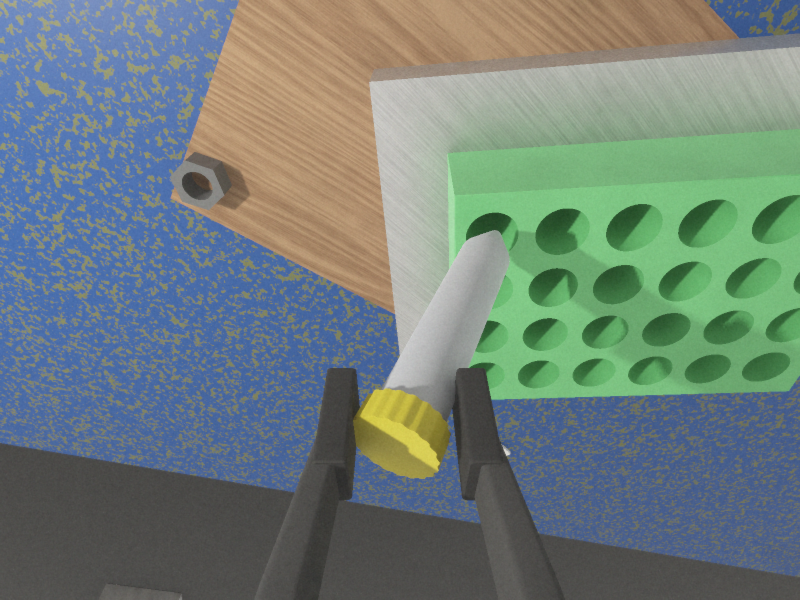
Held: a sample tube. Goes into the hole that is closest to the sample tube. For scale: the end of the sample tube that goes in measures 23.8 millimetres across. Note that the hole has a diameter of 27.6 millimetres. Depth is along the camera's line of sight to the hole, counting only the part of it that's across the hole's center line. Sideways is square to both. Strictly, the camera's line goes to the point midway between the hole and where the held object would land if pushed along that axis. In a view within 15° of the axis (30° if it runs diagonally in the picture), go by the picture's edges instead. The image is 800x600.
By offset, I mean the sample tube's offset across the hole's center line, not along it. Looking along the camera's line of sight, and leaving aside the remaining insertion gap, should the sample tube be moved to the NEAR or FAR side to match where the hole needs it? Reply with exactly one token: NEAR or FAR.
FAR
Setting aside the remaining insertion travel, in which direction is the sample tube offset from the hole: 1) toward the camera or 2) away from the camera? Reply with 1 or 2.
1
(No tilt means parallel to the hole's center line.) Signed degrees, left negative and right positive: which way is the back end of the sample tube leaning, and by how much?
-20.9°
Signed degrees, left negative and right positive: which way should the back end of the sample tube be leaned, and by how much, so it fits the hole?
+20.9°
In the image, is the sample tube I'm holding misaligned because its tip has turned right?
Yes
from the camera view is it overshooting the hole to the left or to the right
to the right
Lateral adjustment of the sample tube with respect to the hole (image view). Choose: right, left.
Left
